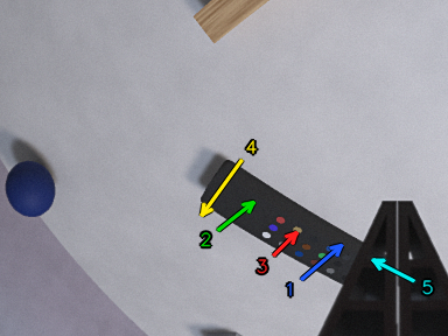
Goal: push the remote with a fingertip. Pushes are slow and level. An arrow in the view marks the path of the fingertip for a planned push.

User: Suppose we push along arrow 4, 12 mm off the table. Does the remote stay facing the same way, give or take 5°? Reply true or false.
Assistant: false
